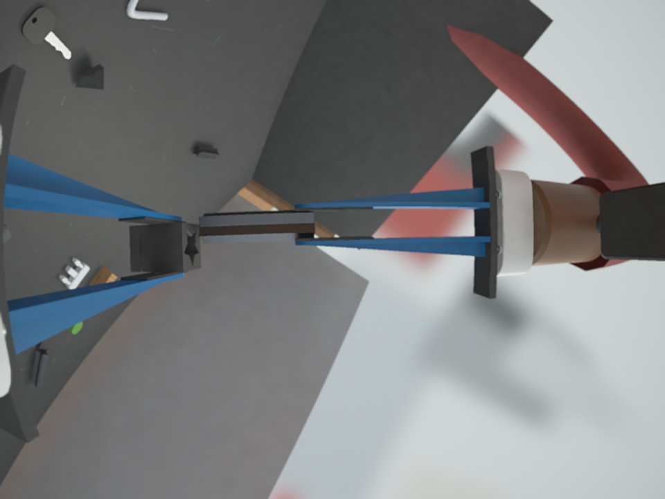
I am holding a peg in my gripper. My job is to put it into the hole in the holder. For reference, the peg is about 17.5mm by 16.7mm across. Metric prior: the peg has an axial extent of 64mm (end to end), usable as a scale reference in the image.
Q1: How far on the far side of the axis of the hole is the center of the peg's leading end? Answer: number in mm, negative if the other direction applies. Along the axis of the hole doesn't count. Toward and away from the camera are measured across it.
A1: 7.6

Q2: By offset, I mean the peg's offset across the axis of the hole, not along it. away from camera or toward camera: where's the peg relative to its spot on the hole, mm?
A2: away from camera, 7.6 mm

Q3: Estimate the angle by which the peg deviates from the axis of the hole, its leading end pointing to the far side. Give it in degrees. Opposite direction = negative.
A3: -6

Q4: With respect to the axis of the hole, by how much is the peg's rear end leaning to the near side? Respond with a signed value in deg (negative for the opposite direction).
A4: -6

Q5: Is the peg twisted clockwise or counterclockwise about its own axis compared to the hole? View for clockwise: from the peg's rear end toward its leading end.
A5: Counterclockwise

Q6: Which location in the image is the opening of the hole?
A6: (191, 246)

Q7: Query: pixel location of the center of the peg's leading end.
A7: (202, 227)

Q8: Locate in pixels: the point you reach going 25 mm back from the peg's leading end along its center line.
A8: (244, 226)

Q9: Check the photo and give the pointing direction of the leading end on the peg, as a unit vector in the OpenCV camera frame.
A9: [-0.99, 0.03, -0.11]

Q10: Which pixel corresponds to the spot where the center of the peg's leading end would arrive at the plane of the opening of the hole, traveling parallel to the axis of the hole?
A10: (196, 228)

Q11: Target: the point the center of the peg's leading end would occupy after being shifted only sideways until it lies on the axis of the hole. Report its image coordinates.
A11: (197, 246)

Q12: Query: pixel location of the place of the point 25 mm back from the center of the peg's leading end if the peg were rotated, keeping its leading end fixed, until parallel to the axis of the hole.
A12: (243, 226)

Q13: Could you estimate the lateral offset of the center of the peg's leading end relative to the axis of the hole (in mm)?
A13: 12.7
